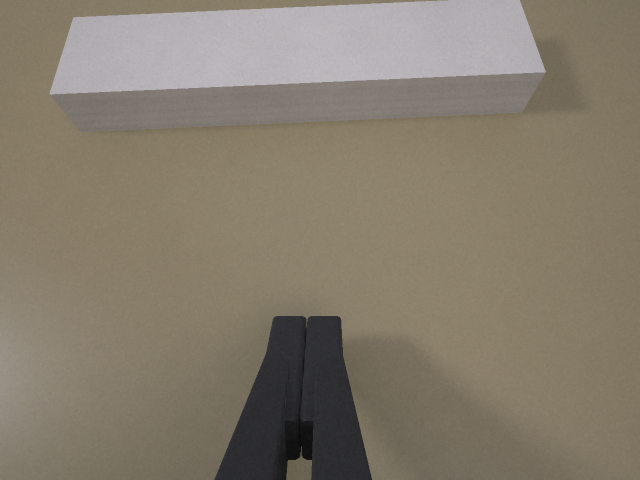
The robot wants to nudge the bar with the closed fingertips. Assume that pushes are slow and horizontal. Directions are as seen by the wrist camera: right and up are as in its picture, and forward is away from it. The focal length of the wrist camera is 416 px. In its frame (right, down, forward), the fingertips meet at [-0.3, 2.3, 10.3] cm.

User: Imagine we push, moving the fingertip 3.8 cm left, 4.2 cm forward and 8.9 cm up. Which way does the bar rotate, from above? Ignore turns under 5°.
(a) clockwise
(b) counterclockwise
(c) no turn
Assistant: a

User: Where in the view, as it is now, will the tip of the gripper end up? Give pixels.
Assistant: [202, 51]

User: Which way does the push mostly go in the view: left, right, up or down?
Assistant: up

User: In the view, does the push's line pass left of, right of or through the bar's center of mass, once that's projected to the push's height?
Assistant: Left of it
